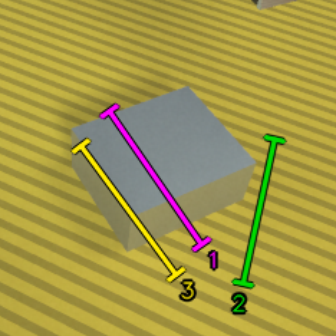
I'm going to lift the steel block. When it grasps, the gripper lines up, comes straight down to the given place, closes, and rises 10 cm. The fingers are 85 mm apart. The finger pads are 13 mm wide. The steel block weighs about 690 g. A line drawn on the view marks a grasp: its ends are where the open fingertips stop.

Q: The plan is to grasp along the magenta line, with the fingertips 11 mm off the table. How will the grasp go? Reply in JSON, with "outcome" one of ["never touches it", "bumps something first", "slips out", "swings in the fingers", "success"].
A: {"outcome": "success"}
